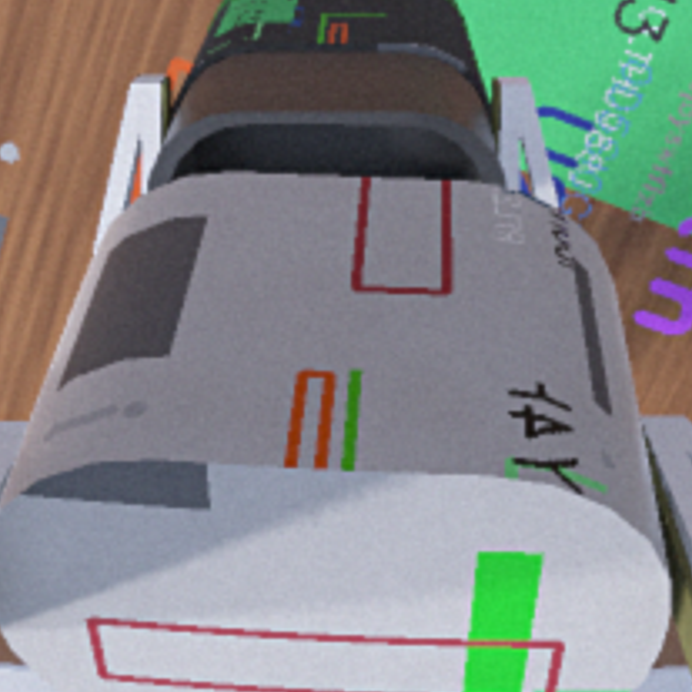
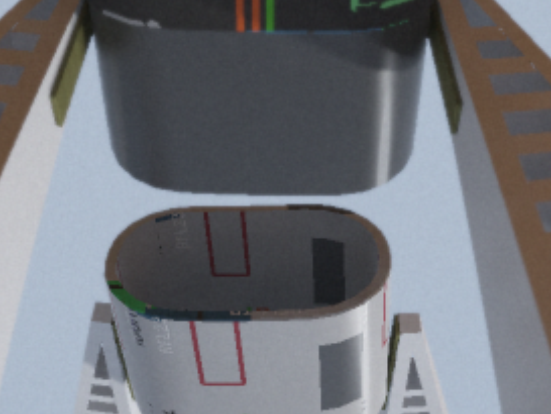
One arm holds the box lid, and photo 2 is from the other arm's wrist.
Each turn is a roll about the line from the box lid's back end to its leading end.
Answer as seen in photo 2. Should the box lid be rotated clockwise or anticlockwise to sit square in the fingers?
Clockwise

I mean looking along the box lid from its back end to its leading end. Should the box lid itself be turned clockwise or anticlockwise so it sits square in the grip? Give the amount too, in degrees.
2° anticlockwise

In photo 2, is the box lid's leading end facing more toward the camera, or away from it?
Toward
